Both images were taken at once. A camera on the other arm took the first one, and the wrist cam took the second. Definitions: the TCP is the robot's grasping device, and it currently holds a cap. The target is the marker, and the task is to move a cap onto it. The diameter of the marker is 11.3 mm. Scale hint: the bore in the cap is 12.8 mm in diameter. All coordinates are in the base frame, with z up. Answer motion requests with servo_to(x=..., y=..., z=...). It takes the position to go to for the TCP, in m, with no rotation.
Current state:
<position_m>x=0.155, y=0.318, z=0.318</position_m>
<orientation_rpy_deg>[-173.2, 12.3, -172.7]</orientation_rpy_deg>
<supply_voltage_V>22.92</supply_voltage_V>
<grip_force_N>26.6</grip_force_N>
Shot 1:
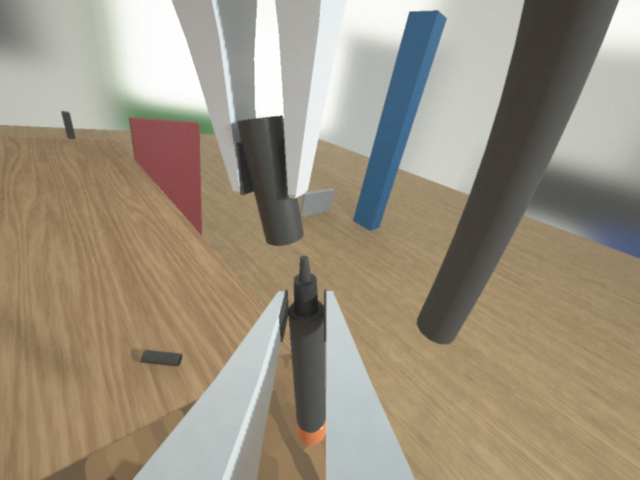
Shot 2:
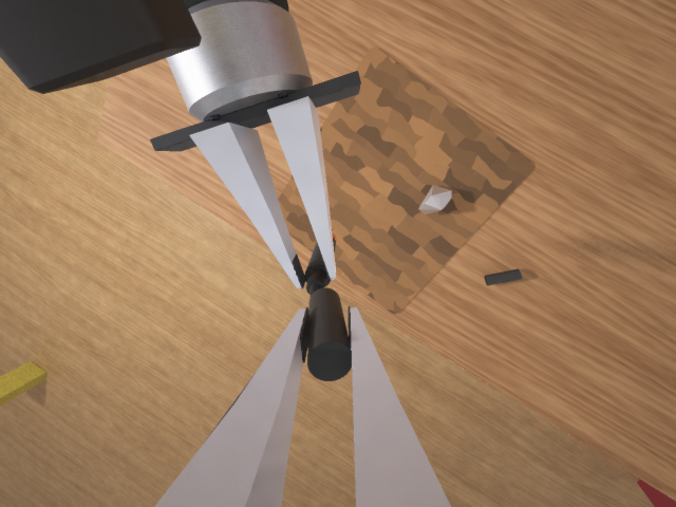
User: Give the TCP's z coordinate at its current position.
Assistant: 0.318 m

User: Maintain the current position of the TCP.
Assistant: servo_to(x=0.155, y=0.318, z=0.318)
